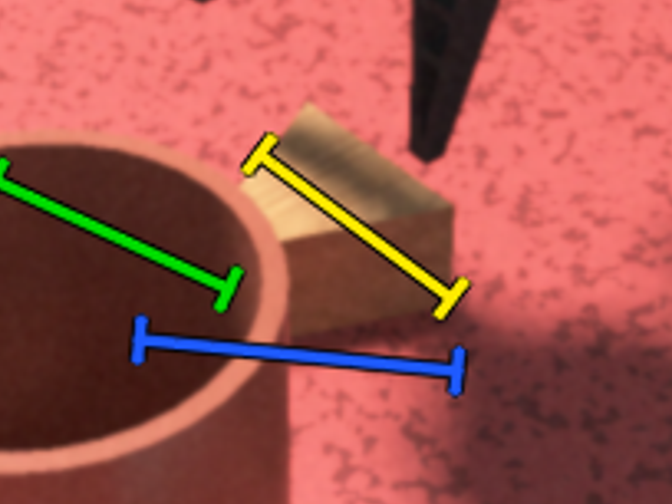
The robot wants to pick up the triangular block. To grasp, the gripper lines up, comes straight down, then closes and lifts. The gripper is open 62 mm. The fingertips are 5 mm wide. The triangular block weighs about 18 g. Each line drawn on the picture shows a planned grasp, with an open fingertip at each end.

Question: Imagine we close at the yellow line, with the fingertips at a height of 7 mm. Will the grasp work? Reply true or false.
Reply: true
